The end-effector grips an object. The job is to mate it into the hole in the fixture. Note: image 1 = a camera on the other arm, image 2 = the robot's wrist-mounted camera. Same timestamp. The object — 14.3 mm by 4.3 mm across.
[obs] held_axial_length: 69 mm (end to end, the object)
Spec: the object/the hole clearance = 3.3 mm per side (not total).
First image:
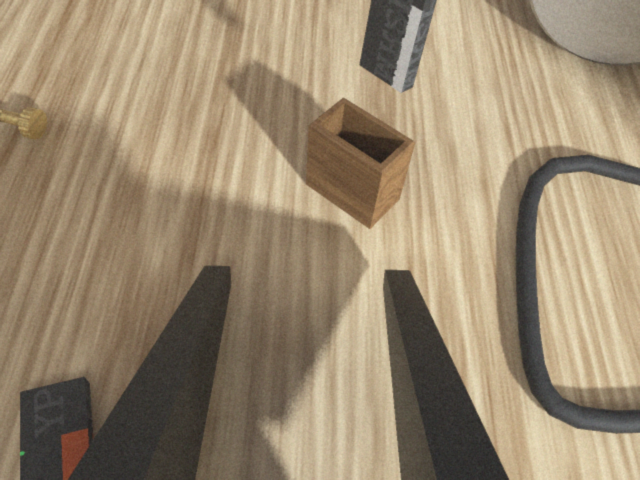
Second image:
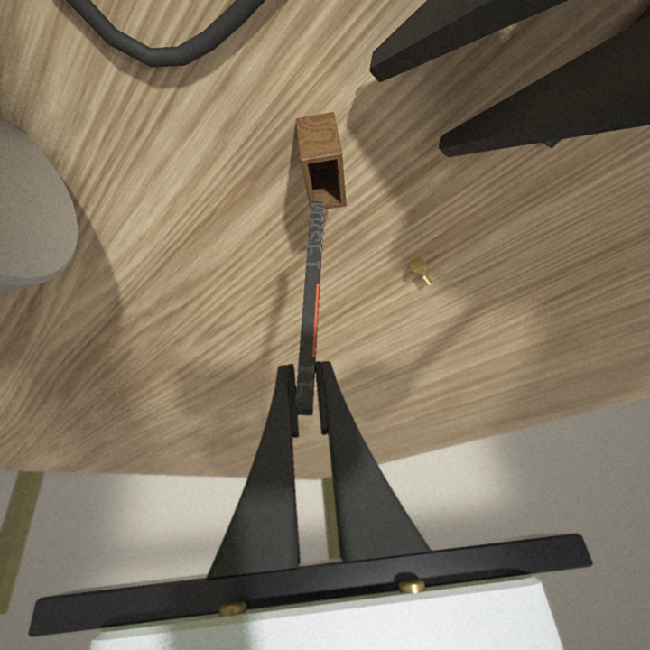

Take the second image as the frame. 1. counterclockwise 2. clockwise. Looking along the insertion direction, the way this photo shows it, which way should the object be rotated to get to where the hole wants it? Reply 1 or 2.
1
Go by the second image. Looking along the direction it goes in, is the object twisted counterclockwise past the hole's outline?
No.
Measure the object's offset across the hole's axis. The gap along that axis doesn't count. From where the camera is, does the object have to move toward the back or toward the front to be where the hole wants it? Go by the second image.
back
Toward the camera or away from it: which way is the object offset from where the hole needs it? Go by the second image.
Toward
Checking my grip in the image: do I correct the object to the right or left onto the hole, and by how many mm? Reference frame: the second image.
Right, 4.5 mm
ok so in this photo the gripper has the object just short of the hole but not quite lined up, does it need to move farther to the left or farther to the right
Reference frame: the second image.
farther to the right
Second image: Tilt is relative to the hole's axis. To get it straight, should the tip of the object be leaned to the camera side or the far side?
Lean it 3° to the far side.
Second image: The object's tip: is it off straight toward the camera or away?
Toward, by 3°.
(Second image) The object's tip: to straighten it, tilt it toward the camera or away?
Away, by 3°.
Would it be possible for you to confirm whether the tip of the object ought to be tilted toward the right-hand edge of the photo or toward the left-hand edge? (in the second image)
It ought to be tilted toward the left-hand edge.
